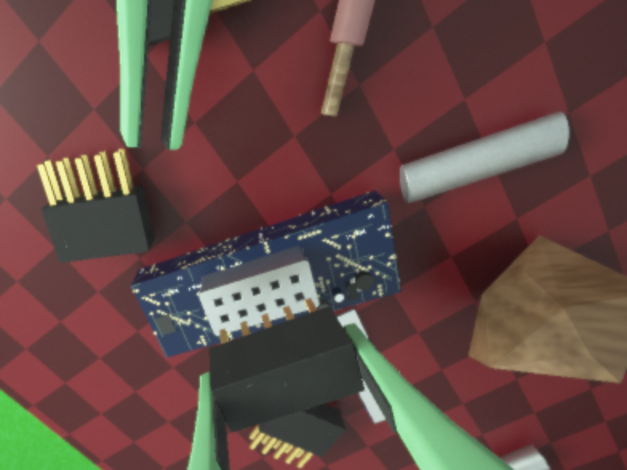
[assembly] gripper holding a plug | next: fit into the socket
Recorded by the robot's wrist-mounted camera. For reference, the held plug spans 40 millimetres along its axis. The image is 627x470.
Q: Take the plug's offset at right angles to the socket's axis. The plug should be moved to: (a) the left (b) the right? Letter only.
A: a

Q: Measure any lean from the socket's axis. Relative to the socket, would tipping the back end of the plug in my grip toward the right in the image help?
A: No

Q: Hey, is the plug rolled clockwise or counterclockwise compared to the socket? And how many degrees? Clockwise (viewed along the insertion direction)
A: counterclockwise, 1.4 degrees

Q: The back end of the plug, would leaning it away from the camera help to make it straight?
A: Yes

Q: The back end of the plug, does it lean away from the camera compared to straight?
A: No
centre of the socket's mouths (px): (258, 300)
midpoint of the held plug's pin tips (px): (268, 326)
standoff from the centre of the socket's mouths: 22.6 mm
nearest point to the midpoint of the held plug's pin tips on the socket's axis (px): (261, 328)
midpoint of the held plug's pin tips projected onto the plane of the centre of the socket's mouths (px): (265, 298)
